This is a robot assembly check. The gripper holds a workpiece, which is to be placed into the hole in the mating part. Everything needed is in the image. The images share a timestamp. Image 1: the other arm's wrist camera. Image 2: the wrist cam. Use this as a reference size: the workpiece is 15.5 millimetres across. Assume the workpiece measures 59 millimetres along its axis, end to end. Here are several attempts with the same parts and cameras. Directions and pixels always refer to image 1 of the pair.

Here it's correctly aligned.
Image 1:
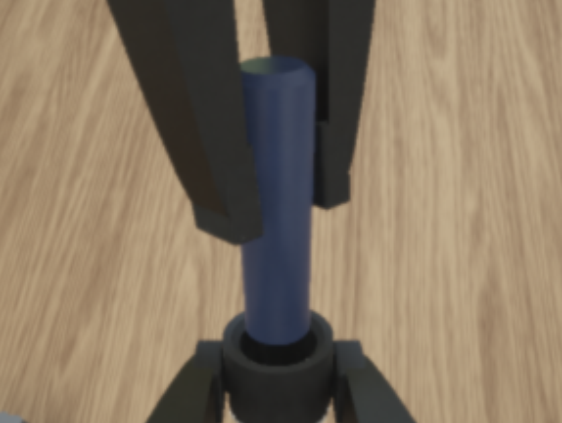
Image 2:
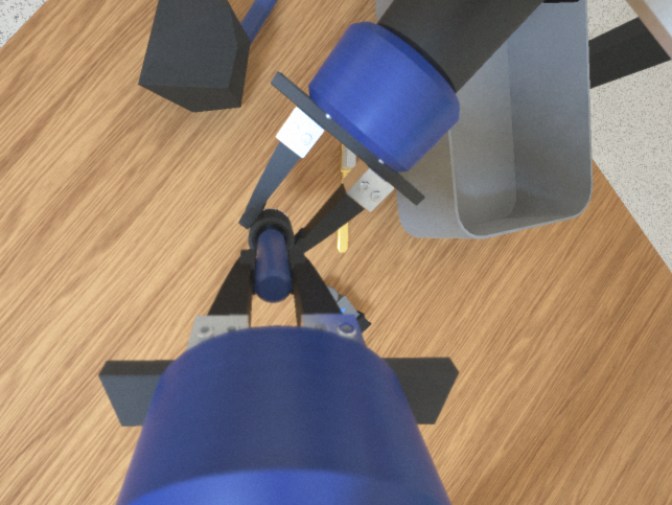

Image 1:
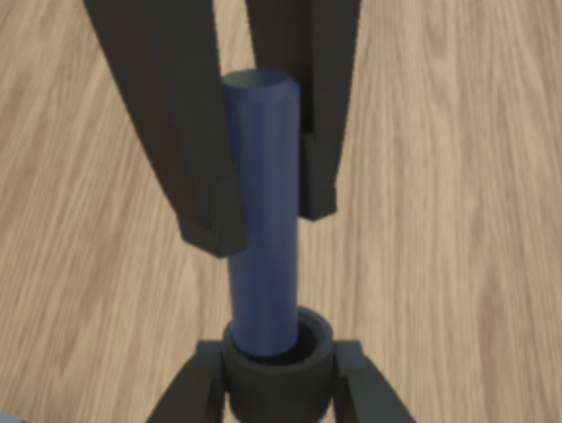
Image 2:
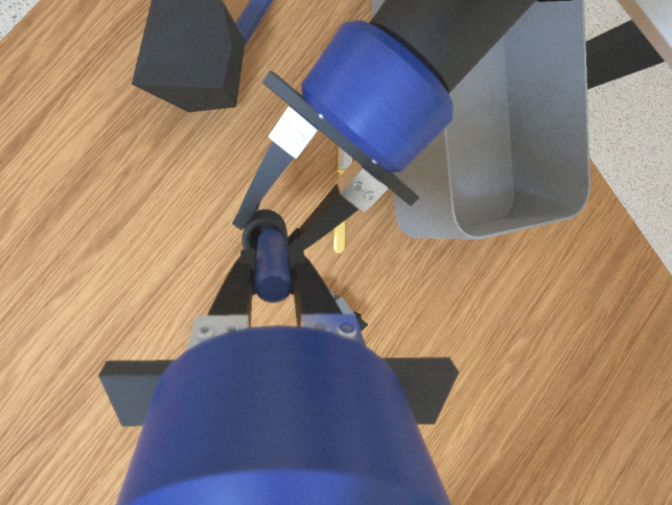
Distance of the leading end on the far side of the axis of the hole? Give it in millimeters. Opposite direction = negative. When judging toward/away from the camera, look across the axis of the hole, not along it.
-2.1
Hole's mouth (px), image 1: (277, 335)
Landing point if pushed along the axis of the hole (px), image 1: (265, 341)

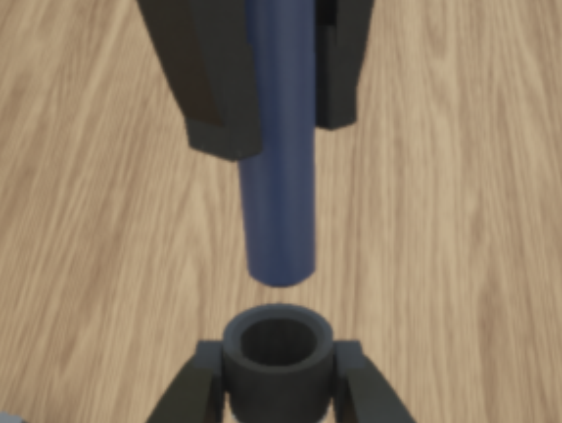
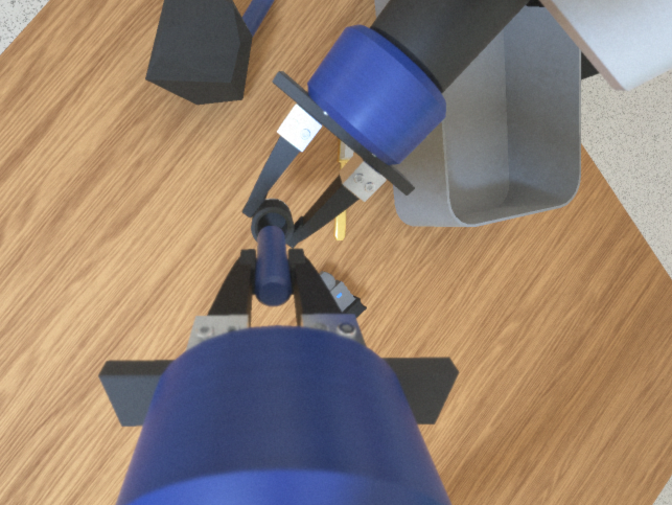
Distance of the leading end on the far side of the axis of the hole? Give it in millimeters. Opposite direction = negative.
0.0
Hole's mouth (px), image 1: (277, 335)
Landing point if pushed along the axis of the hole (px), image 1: (283, 335)

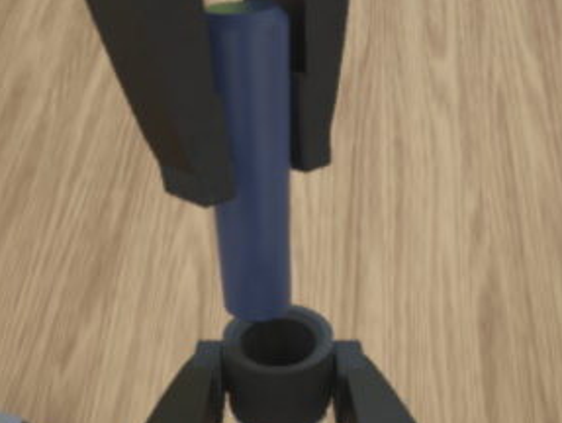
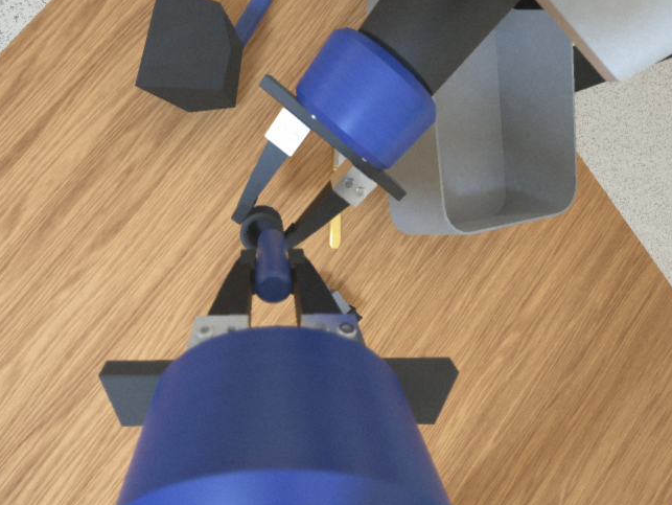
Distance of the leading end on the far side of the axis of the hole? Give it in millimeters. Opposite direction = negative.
-3.2
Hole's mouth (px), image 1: (277, 335)
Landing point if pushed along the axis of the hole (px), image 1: (259, 344)

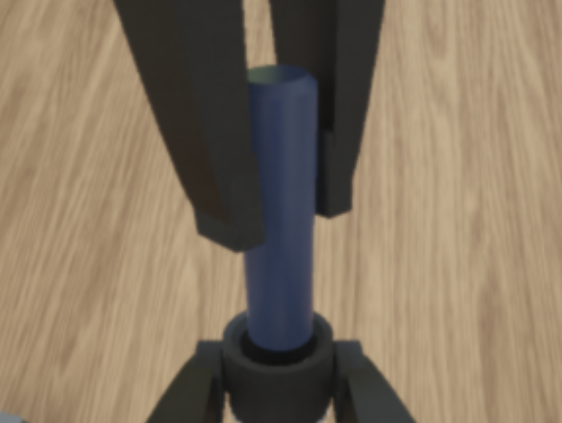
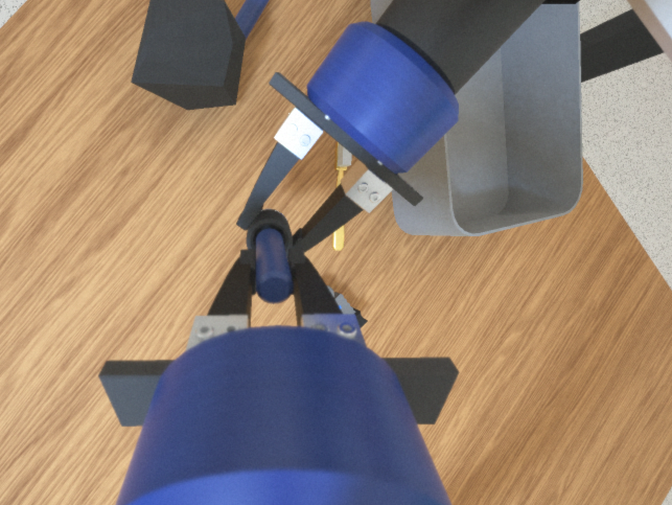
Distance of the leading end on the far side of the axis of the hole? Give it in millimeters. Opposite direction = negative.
-0.6
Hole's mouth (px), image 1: (277, 335)
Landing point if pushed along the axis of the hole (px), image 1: (280, 336)

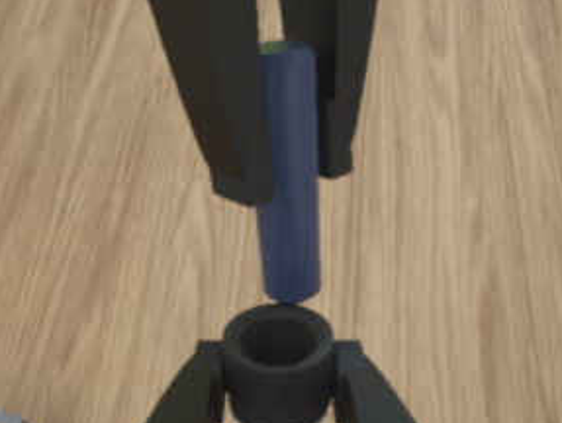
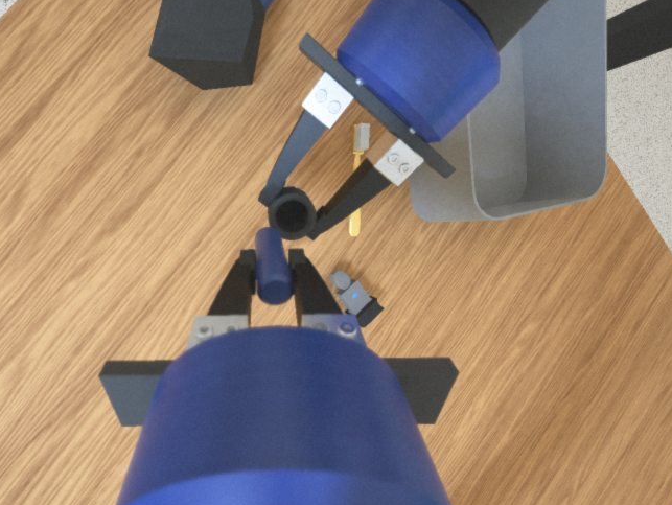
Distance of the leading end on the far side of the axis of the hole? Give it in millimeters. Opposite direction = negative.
18.0
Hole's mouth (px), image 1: (277, 335)
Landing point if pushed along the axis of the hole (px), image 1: (292, 293)
